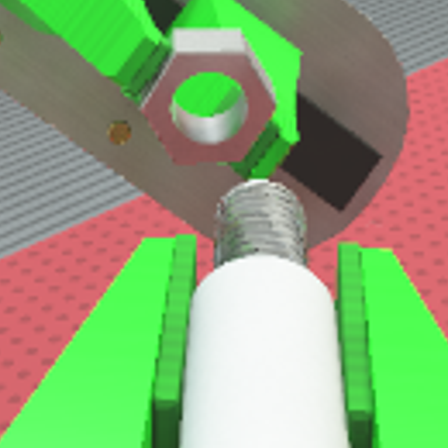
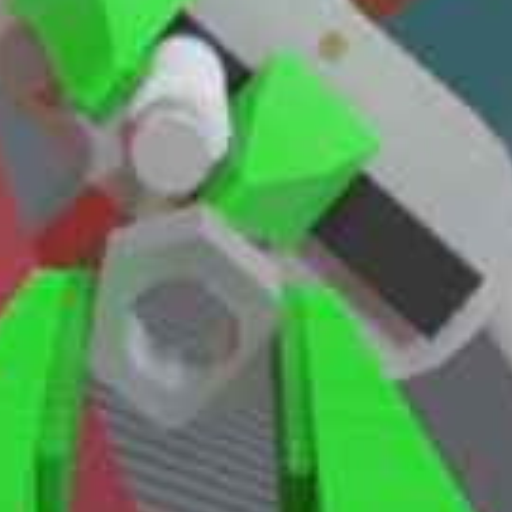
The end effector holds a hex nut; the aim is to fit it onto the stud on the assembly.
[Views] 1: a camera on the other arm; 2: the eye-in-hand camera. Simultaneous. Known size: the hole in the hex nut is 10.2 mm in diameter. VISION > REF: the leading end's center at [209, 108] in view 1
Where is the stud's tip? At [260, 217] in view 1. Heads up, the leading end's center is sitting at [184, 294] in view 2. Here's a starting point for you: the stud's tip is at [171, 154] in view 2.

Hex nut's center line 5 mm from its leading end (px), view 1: [207, 93]
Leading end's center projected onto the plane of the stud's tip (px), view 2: [187, 218]
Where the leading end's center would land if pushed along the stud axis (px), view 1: [201, 249]
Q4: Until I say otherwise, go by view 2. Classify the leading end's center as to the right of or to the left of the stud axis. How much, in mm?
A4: 1.9 mm right
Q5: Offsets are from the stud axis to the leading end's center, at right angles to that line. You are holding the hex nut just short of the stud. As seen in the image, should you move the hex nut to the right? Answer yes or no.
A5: No
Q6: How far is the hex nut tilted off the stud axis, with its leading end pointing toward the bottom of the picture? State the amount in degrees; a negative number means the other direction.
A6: -7
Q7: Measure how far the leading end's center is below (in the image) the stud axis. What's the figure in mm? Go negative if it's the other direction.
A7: 7.4
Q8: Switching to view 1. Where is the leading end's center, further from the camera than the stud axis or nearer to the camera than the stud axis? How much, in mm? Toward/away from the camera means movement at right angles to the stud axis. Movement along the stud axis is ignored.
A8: 4.3 mm further
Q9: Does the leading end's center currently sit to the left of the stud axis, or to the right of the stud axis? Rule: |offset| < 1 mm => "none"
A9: Left
